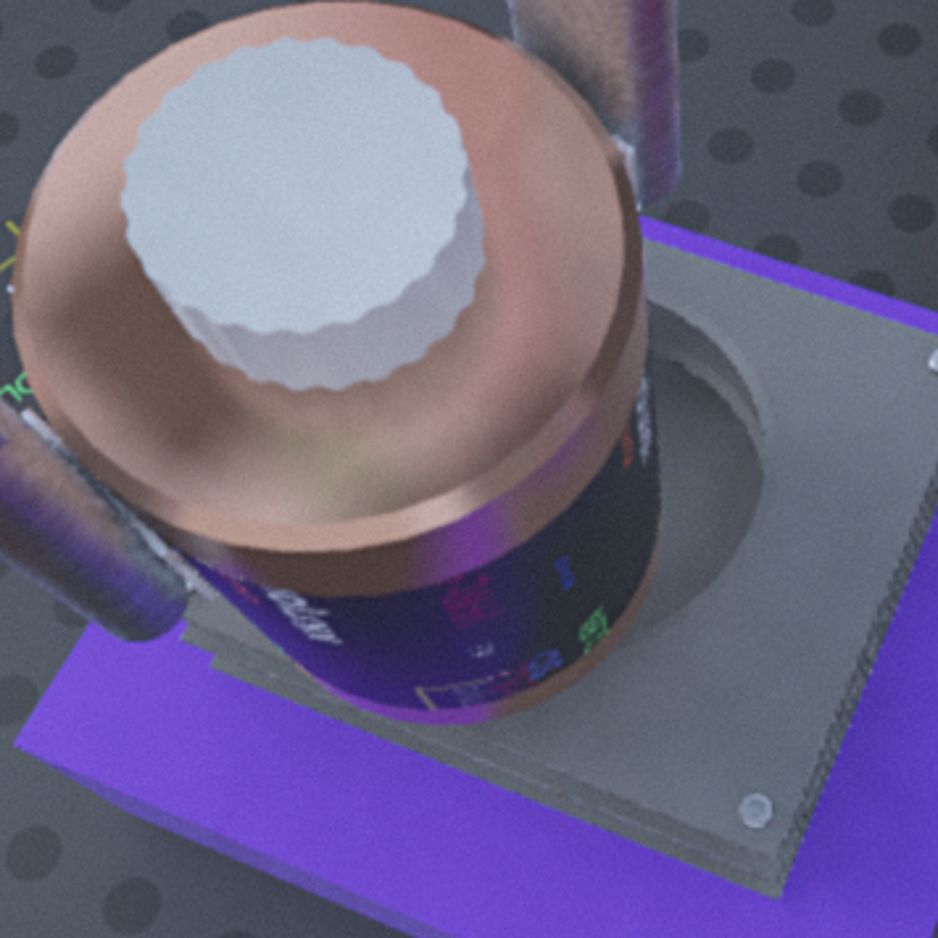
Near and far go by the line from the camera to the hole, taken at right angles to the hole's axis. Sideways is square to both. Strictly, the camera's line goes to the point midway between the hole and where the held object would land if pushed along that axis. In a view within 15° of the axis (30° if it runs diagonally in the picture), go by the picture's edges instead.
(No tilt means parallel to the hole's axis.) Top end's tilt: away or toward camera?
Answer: toward

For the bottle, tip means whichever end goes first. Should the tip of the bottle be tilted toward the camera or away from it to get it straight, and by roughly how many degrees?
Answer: Toward the camera, 6°

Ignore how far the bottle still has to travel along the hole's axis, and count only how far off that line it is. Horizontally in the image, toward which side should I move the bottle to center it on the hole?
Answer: The right.

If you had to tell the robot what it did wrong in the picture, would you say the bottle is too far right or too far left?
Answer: I'd say it's too far left.

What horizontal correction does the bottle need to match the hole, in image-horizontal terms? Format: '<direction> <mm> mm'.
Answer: right 19.2 mm

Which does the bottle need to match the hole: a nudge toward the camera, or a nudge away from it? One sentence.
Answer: It needs a nudge away from the camera.
